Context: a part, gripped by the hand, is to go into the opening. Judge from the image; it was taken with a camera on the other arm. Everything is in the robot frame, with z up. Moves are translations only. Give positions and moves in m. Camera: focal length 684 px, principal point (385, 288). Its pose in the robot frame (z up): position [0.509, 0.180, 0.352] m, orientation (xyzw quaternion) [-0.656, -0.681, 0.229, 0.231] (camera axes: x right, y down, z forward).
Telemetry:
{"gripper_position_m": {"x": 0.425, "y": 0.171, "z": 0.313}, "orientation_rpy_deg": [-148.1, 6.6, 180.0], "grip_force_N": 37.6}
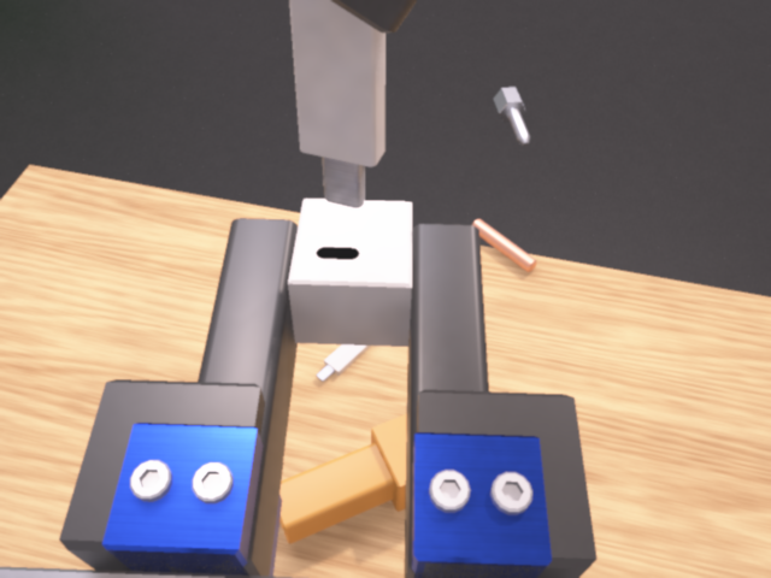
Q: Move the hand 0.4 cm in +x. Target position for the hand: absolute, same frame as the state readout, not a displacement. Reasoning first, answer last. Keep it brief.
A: Now at {"x": 0.425, "y": 0.171, "z": 0.313}
Move by {"x": 0.004, "y": 0.000, "z": 0.000}
x: 0.425 + 0.004 = 0.429
y: 0.171 + 0.000 = 0.171
z: 0.313 + 0.000 = 0.313
Answer: {"x": 0.429, "y": 0.171, "z": 0.313}
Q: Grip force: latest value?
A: 37.6 N
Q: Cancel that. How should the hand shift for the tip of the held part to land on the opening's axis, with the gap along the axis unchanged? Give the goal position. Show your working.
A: Now at {"x": 0.425, "y": 0.171, "z": 0.313}
Move by {"x": 0.000, "y": -0.001, "z": 0.000}
x: 0.425 + 0.000 = 0.425
y: 0.171 - 0.001 = 0.170
z: 0.313 + 0.000 = 0.313
Answer: {"x": 0.425, "y": 0.170, "z": 0.313}
